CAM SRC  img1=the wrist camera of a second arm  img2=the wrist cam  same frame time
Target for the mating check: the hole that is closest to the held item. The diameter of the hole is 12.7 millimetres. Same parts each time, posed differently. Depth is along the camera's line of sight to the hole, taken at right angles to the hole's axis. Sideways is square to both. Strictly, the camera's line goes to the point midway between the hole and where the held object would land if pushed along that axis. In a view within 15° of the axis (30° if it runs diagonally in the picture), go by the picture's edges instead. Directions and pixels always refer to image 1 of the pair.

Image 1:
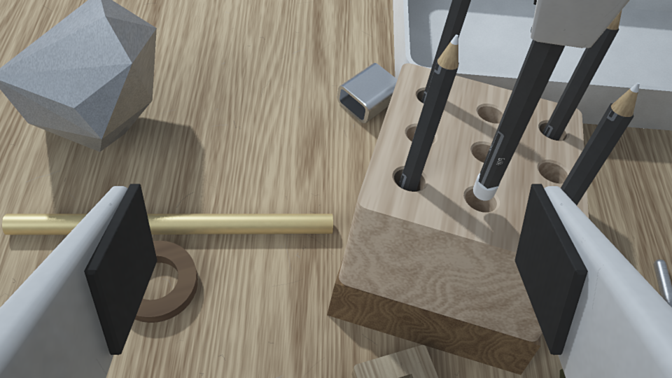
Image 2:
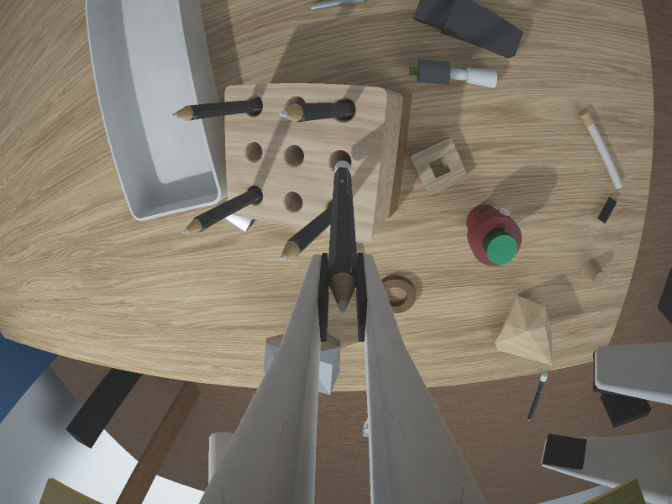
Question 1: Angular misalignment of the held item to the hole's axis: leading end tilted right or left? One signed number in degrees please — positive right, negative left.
0.6
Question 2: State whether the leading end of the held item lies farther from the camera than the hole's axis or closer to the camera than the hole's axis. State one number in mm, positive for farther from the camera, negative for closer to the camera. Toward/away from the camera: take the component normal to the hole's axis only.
-4.8
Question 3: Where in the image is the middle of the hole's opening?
(481, 198)

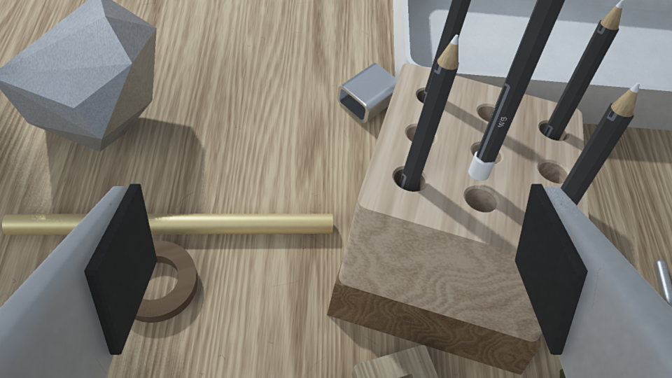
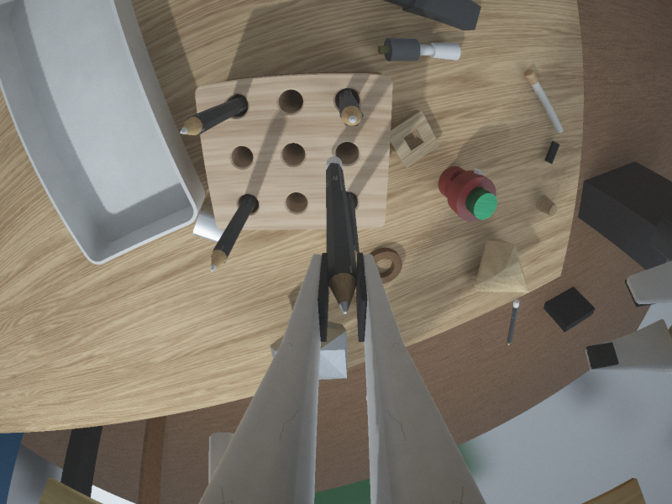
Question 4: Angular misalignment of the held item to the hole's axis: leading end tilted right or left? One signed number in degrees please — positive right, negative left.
0.8
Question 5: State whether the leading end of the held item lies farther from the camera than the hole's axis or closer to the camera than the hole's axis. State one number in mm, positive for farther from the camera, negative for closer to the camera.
6.2
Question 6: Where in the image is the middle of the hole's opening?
(481, 198)

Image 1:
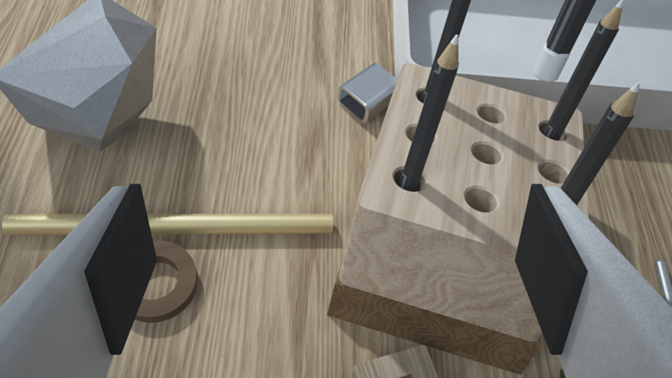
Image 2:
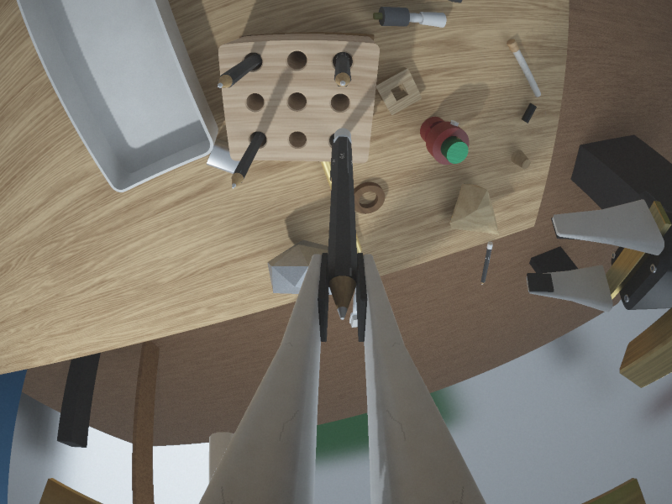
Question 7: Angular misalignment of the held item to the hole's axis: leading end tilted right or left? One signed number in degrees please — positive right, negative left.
0.0
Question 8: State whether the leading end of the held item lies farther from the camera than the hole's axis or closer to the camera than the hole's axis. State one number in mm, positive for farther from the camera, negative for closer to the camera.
-1.2
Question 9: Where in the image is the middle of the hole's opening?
(481, 198)

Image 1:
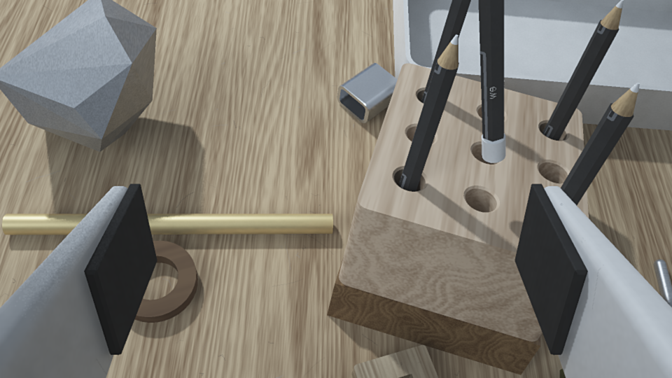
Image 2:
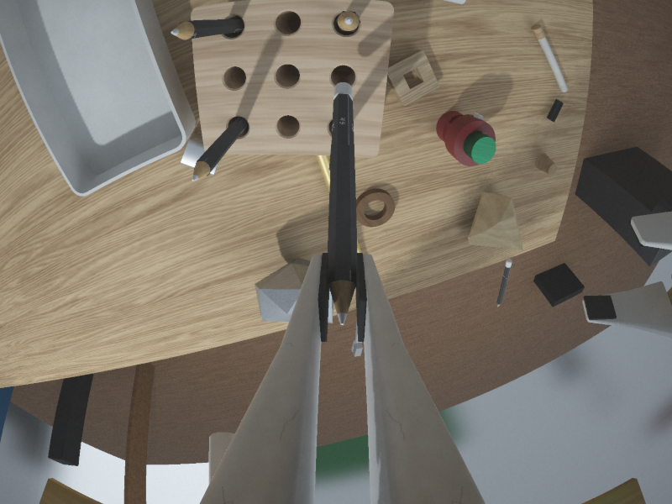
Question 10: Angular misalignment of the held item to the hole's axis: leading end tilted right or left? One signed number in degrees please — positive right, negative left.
18.6
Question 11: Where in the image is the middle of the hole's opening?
(481, 198)

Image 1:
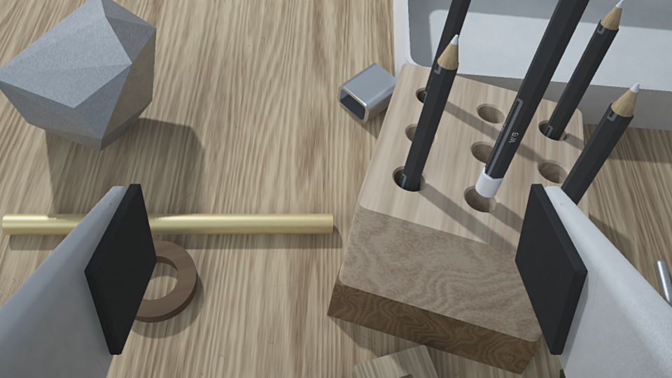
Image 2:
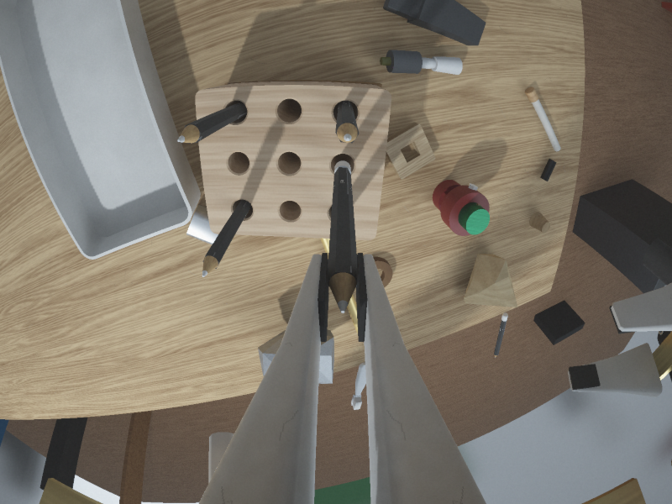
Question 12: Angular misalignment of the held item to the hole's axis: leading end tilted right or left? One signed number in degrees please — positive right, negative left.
0.0
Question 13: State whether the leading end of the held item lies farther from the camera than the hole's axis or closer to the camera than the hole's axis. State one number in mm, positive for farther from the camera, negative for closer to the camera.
0.0
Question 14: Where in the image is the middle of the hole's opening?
(481, 198)

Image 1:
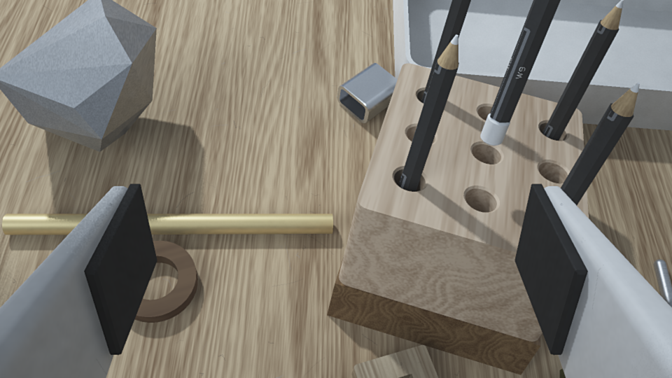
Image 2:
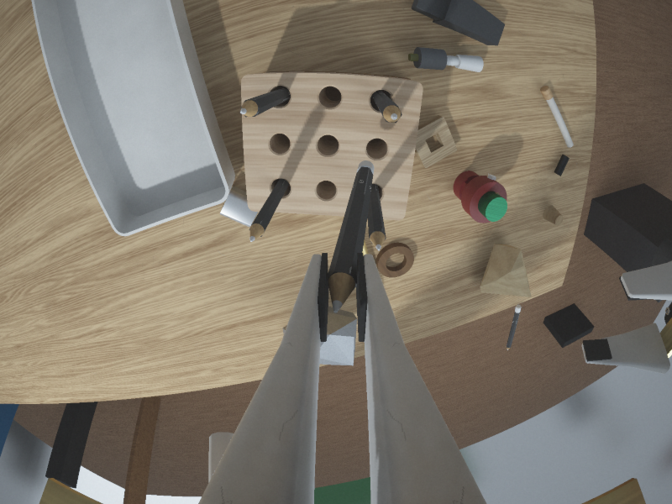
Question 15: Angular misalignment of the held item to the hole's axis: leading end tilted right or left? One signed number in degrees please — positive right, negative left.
1.5
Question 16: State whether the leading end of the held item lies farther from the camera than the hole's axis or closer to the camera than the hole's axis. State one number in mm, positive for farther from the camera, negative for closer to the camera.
5.6
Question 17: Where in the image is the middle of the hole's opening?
(481, 198)
